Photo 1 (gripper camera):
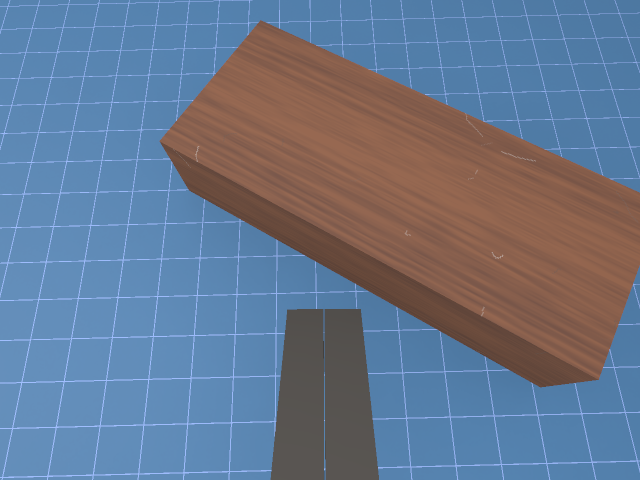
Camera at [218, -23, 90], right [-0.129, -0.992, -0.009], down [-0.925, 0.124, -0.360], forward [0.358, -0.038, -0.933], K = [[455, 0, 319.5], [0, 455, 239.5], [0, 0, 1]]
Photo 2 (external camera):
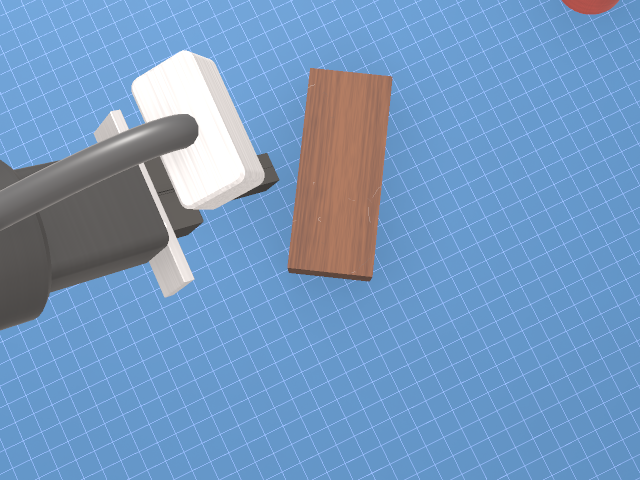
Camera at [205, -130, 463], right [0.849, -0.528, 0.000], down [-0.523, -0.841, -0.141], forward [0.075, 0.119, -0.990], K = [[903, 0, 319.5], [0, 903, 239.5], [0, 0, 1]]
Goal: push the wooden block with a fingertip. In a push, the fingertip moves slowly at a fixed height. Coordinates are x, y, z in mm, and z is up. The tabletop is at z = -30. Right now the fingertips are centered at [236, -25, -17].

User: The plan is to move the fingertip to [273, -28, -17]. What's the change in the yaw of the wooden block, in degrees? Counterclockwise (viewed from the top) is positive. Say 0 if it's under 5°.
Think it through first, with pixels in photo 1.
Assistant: The push goes from [324, 333] to [318, 188].
In photo 1, it goes mostly up.
The center of mass is at [394, 195].
The push's line passes left of the center of mass.
Pushing up, left of the center of mass, turns it clockwise.
Answer: -21
